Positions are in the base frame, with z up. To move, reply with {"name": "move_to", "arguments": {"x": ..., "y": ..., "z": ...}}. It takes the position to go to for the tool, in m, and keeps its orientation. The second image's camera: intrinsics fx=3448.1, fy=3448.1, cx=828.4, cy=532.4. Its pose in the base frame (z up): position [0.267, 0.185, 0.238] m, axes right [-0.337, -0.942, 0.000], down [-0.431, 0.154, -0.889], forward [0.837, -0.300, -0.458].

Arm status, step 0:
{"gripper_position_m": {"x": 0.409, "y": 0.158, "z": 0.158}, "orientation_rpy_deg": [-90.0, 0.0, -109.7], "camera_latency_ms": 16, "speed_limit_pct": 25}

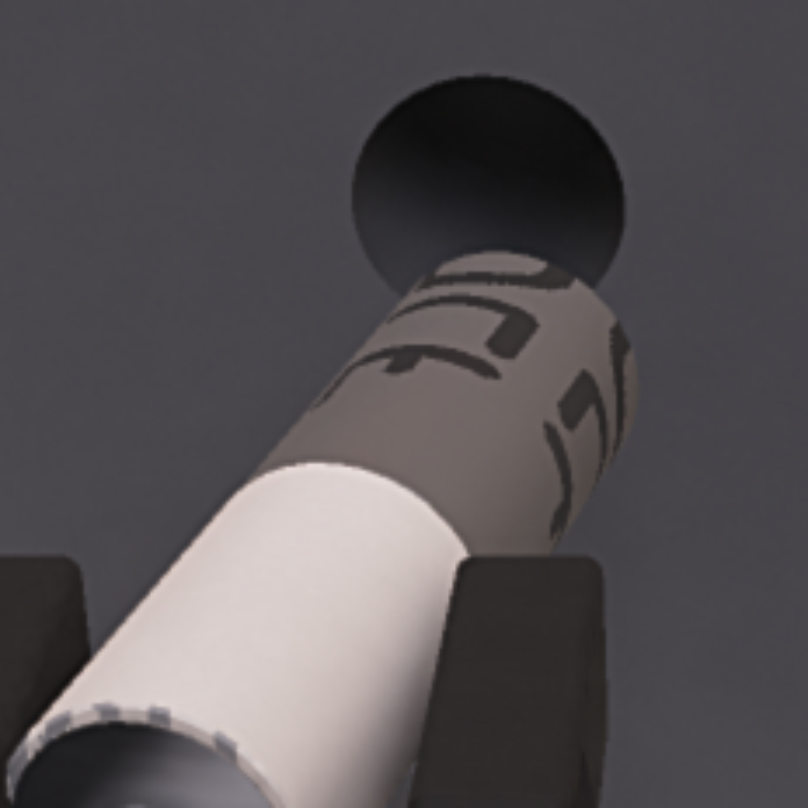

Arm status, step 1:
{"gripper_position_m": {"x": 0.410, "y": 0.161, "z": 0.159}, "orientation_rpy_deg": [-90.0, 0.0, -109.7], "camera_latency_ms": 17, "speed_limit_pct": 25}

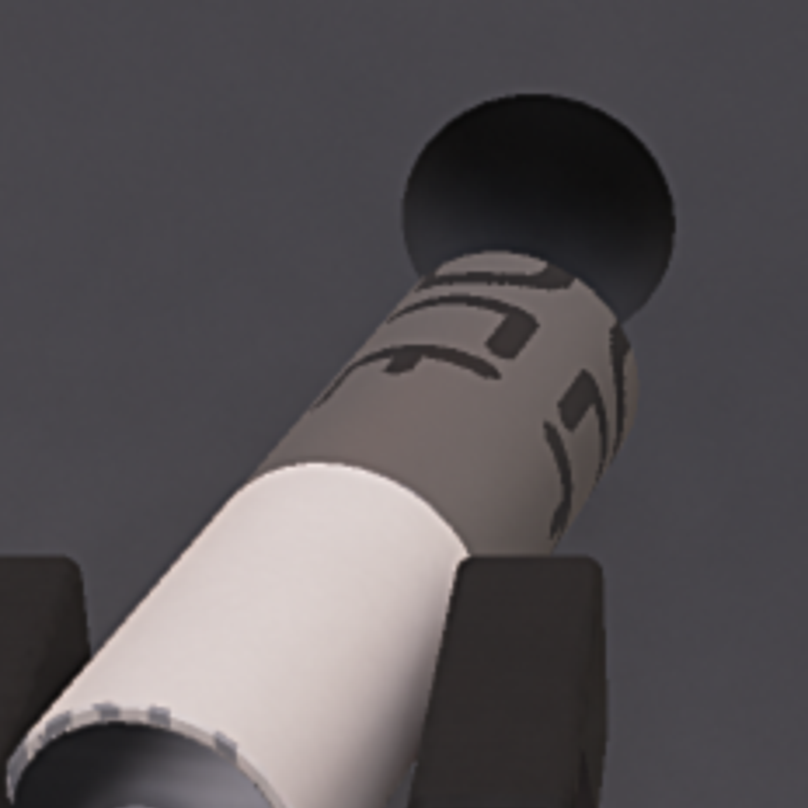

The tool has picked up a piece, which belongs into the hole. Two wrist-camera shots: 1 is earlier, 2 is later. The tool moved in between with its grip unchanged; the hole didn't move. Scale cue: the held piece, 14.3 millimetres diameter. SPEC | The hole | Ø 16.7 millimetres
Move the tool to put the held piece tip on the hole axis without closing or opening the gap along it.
{"name": "move_to", "arguments": {"x": 0.410, "y": 0.161, "z": 0.158}}
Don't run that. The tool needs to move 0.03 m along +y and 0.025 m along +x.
{"name": "move_to", "arguments": {"x": 0.435, "y": 0.191, "z": 0.159}}
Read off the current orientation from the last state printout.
[-90.0, 0.0, -109.7]
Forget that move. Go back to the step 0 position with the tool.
{"name": "move_to", "arguments": {"x": 0.409, "y": 0.158, "z": 0.158}}
